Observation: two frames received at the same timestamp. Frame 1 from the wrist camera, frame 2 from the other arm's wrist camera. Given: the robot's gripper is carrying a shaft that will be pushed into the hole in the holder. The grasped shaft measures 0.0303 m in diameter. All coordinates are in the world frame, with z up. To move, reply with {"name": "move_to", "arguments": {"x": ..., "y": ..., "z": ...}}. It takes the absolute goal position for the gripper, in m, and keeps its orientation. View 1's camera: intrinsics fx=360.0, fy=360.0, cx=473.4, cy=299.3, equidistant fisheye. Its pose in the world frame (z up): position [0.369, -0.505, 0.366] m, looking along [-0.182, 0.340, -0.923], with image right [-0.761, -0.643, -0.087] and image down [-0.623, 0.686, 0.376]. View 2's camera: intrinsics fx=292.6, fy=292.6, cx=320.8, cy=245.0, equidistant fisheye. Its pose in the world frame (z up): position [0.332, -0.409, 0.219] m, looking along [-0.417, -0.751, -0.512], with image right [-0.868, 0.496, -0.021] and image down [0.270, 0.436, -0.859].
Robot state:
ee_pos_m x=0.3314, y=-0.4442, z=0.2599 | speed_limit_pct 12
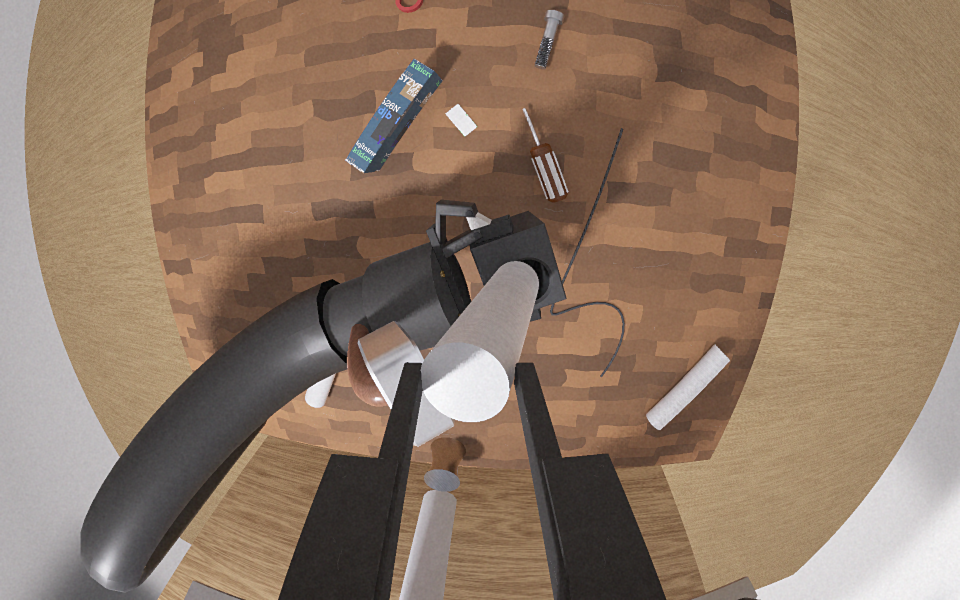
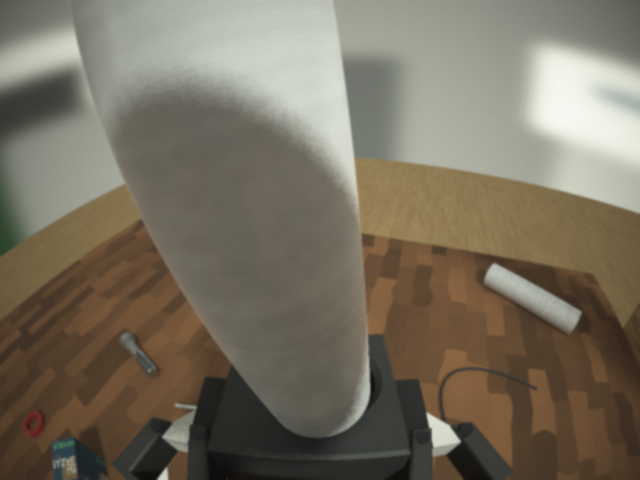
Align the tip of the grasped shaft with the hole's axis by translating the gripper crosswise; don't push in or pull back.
{"name": "move_to", "arguments": {"x": 0.3245, "y": -0.4496, "z": 0.2590}}

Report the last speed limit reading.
12%
